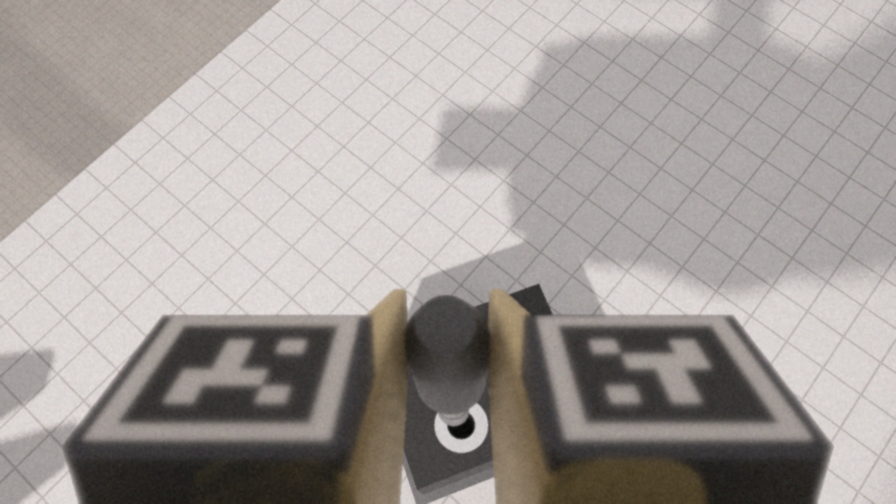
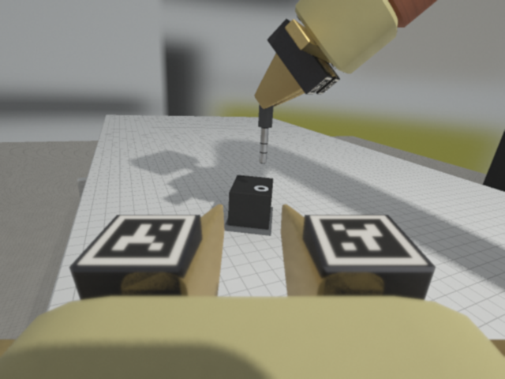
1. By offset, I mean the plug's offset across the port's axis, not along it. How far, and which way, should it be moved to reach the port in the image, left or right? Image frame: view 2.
1 mm right
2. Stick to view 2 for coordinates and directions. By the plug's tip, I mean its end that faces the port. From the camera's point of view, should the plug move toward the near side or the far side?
Toward the far side.
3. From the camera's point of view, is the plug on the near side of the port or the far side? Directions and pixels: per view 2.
The near side.
